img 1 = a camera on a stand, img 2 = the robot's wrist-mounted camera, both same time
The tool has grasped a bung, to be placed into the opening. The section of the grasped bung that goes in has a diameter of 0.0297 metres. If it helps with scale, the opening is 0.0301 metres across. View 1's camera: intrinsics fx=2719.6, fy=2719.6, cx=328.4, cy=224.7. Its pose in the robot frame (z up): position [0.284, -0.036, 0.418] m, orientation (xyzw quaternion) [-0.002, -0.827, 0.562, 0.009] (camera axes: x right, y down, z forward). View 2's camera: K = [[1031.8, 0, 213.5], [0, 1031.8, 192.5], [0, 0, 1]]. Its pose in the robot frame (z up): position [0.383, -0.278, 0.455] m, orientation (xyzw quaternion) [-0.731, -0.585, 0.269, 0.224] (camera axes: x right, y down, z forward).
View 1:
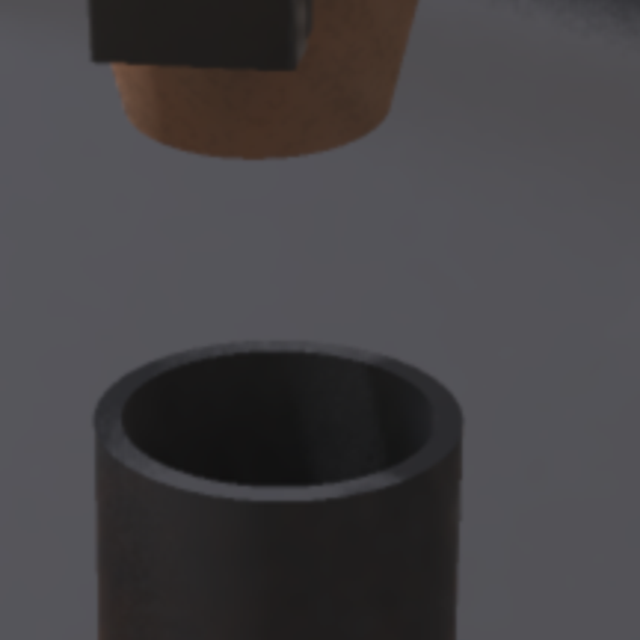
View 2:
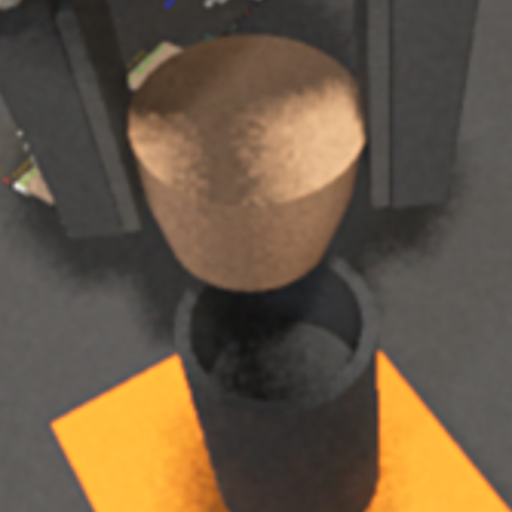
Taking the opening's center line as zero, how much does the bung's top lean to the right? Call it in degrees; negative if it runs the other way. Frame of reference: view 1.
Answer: -0.9
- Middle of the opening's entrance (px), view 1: (278, 415)
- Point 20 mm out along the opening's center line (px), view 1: (280, 220)
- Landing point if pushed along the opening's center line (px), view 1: (256, 408)

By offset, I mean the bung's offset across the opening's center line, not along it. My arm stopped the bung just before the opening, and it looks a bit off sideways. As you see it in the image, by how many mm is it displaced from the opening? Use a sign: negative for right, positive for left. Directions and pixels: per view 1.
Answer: +2.1 mm

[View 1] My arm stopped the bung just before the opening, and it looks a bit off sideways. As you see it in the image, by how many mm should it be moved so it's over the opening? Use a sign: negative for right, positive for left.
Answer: -2.1 mm
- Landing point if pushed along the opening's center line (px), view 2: (268, 335)
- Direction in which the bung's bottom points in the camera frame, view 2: [0.04, 0.65, 0.76]

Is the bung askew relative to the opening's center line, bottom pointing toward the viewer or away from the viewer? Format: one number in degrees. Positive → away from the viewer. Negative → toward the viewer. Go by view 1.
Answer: +5.2
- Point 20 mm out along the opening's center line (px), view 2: (263, 253)
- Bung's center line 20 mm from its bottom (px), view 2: (247, 129)
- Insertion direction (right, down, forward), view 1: [-0.01, 0.93, 0.37]
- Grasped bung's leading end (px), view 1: (257, 102)
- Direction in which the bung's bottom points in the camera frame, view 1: [0.00, 0.89, 0.45]

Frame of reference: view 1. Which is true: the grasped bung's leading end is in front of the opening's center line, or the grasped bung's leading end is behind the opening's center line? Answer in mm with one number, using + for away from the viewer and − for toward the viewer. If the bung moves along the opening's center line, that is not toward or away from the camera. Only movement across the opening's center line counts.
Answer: +1.6
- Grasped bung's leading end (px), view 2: (249, 222)
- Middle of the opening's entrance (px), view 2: (274, 323)
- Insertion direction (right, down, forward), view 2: [0.13, 0.64, 0.76]
